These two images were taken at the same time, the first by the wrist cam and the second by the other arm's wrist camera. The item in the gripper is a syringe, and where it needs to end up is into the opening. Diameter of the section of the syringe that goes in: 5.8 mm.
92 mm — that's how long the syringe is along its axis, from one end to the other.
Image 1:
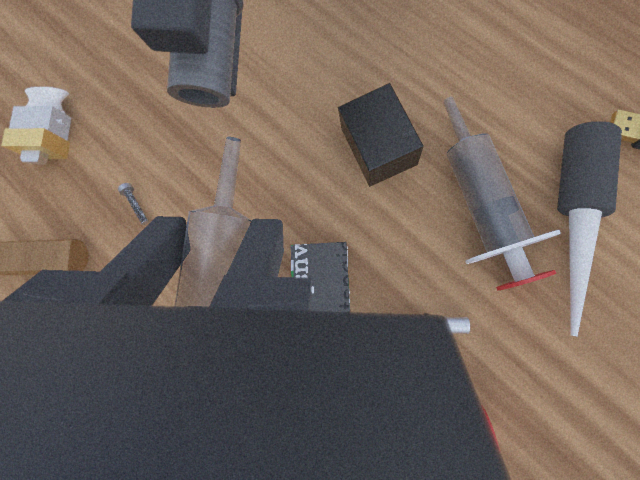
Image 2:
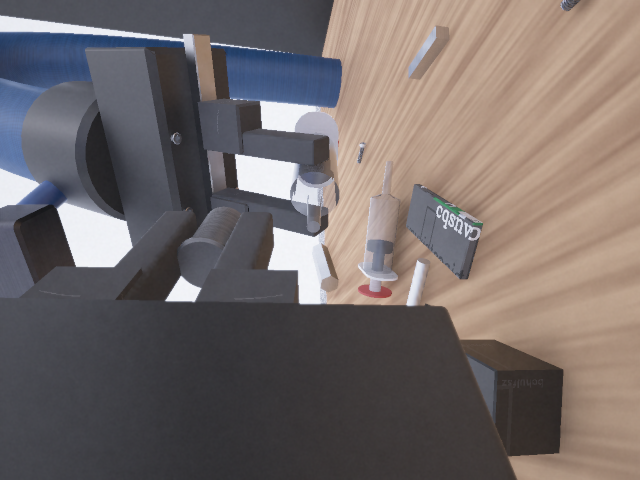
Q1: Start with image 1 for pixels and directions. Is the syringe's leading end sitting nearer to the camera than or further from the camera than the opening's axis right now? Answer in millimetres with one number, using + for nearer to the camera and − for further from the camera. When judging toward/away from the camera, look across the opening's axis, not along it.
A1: -28
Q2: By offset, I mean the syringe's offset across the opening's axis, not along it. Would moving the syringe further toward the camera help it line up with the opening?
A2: Yes
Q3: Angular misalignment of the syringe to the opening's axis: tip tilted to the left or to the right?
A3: right
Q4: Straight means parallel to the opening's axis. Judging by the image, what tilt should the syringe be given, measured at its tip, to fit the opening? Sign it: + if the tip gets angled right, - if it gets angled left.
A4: -4°
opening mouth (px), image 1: (199,97)
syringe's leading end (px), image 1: (233,139)
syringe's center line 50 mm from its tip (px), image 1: (209,295)
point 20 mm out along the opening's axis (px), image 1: (192,180)
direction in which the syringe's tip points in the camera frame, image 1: [0.14, -0.99, 0.03]
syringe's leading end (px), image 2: (313,226)
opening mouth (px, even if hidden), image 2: (226,226)
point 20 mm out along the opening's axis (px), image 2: (239,202)
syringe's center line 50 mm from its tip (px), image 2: (315,170)
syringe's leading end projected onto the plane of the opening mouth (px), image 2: (313,229)
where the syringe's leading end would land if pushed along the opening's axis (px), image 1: (234,132)
